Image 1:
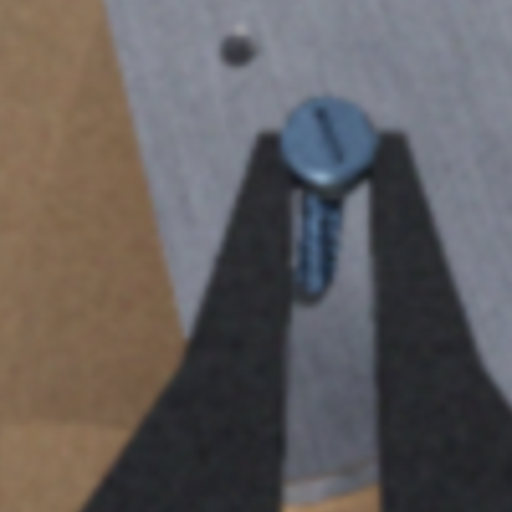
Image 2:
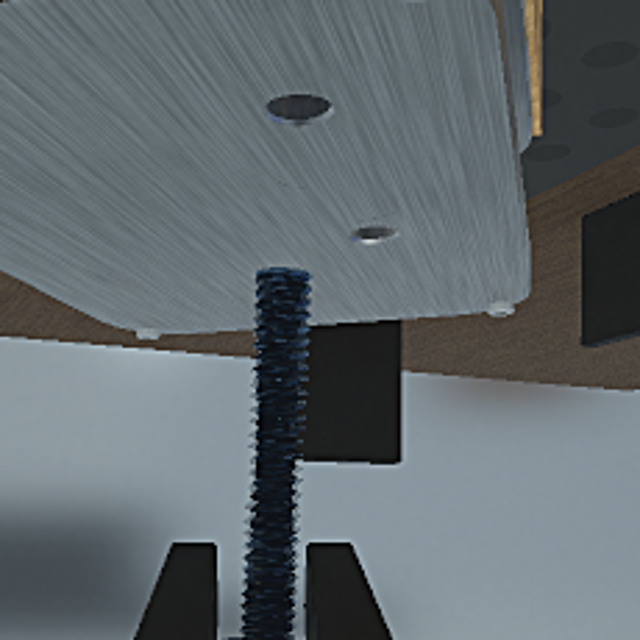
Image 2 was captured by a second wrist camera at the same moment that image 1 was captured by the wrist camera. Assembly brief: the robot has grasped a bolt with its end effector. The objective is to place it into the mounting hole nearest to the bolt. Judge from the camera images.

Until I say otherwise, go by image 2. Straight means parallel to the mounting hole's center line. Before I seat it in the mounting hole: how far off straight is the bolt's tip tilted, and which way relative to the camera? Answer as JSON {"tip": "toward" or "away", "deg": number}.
{"tip": "toward", "deg": 5}
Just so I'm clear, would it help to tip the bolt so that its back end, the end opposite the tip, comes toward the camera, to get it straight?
Yes
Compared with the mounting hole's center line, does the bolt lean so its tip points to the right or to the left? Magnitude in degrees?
right, 3°
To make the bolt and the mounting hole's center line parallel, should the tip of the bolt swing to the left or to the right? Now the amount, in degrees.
left, 3°
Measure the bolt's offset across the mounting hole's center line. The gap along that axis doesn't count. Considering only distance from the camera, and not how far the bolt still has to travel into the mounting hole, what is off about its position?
It is too close to the camera
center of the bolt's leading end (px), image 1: (316, 272)
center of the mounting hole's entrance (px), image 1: (307, 283)
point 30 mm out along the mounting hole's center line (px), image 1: (304, 224)
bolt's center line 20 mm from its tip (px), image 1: (321, 215)
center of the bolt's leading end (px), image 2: (284, 272)
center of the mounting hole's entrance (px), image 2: (298, 110)
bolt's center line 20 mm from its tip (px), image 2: (274, 473)
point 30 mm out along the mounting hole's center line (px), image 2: (297, 405)
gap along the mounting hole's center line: 17.3 mm
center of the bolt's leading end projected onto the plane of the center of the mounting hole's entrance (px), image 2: (284, 97)
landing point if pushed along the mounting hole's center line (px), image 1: (317, 303)
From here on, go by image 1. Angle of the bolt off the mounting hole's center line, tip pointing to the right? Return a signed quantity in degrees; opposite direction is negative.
-2
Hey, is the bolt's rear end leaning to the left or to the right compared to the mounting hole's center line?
right
